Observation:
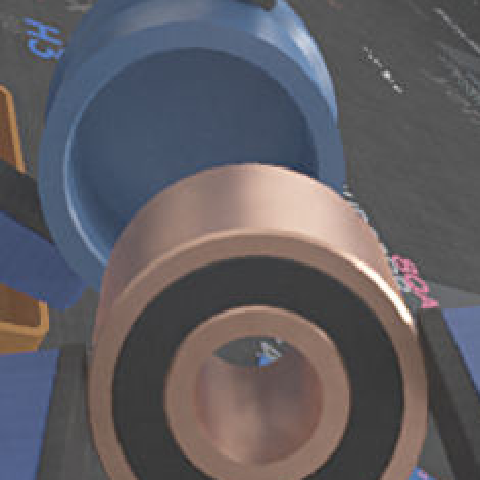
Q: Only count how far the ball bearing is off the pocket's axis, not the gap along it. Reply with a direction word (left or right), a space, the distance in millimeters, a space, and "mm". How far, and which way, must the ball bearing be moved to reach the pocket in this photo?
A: left 4.8 mm
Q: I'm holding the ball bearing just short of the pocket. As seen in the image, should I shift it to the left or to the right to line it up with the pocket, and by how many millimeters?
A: To the left, 4.8 mm
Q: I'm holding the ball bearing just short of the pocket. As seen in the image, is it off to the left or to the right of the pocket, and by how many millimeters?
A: To the right, 4.8 mm
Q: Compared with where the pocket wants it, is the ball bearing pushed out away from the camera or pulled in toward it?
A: Pushed out
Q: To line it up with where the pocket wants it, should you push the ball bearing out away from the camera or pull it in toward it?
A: Pull in
